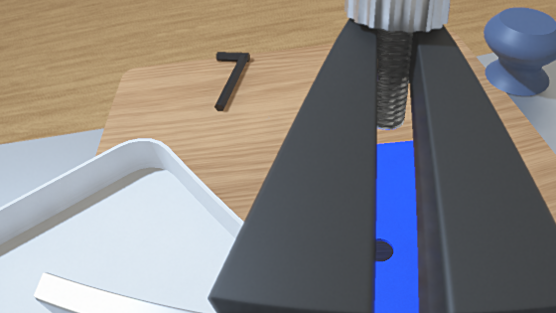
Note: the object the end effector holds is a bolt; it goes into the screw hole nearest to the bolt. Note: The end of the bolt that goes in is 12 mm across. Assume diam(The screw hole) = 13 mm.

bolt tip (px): (385, 120)
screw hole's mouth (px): (379, 250)
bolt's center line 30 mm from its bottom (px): (394, 28)
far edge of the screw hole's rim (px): (379, 238)
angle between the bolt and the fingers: 105°
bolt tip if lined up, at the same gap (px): (386, 101)
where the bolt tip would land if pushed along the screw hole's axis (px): (377, 267)
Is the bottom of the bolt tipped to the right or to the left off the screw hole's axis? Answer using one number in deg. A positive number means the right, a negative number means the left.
-3
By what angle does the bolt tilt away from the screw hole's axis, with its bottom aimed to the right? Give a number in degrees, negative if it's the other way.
-3
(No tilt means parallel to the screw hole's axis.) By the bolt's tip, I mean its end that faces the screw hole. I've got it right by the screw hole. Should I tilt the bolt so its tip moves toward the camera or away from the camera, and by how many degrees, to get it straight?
Tip away from the camera, 8°
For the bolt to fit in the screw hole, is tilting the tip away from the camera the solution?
Yes
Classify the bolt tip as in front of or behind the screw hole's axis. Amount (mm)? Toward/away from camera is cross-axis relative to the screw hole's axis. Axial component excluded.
in front, 9.4 mm
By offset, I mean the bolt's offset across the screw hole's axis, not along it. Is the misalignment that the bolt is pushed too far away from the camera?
No
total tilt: 9°
